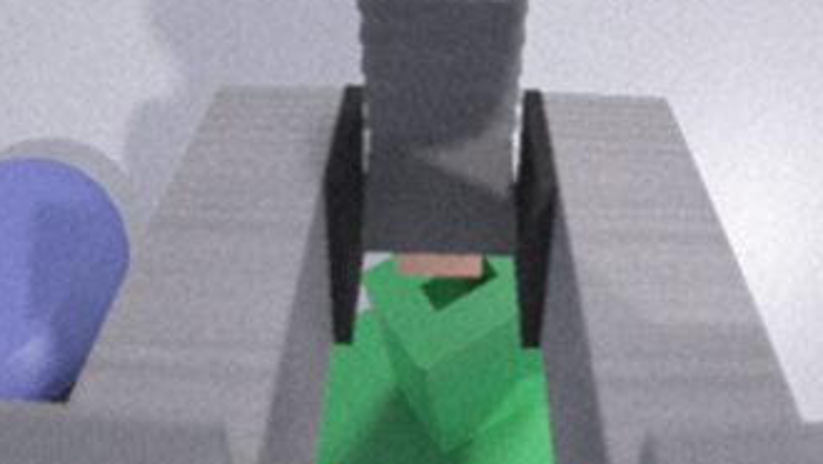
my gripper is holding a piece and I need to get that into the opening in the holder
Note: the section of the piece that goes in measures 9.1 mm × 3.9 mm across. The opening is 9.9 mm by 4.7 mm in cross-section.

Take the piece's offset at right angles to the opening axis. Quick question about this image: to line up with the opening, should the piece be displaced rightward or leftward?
It should be displaced rightward.
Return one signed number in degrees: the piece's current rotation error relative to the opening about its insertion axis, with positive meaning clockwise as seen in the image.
32
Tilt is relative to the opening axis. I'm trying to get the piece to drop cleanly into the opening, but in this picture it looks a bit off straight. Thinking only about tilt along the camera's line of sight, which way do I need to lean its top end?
Toward the camera
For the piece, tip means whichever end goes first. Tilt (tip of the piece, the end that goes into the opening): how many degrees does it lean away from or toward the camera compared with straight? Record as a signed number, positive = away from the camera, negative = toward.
-8°
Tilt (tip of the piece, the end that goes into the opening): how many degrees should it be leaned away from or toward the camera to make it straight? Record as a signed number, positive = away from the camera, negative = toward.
8°
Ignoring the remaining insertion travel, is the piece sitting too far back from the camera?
No.
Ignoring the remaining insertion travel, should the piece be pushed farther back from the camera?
Yes.
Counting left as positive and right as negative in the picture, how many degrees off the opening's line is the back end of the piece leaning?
-5°
